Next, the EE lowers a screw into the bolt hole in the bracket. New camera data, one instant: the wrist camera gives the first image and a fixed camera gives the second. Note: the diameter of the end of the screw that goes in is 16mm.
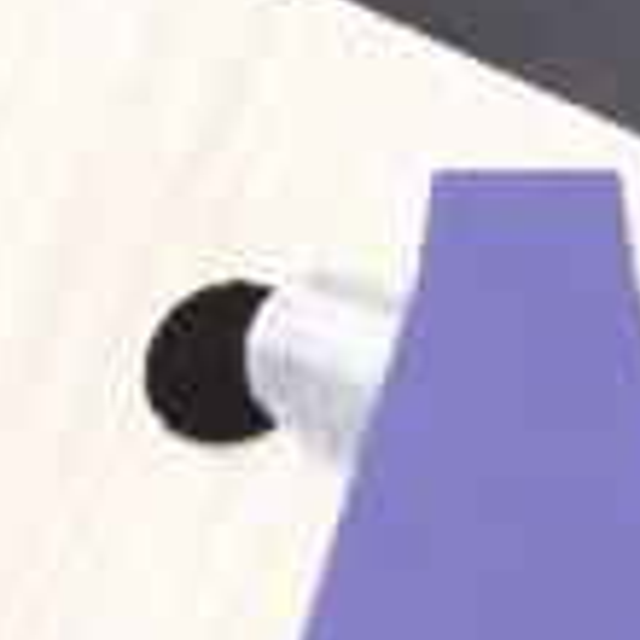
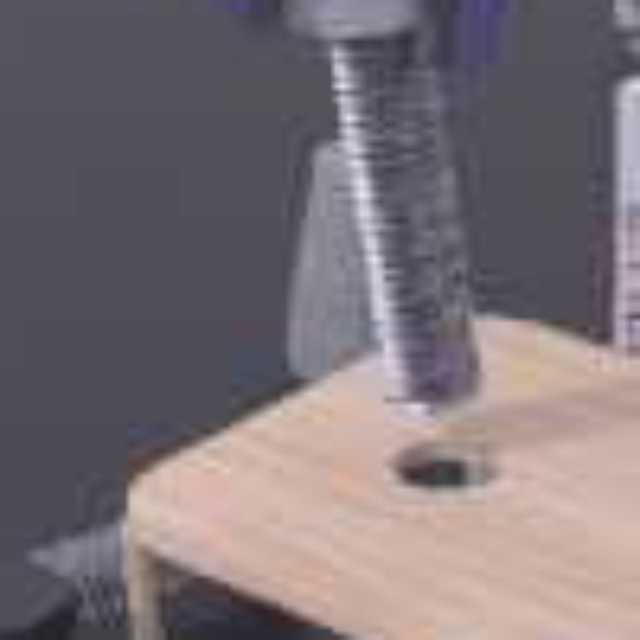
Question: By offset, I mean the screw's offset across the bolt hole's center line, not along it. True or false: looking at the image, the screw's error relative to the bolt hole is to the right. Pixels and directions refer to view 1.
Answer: True

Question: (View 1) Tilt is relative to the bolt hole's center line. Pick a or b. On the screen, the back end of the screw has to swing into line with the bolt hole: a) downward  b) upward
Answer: a

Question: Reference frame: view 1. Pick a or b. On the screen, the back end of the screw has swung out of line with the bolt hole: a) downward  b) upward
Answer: b

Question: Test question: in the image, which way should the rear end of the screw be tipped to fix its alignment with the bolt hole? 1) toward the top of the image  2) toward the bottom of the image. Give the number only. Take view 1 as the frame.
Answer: 2

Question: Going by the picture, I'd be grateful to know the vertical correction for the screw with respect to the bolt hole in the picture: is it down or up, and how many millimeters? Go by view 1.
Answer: Down, 3.4 mm
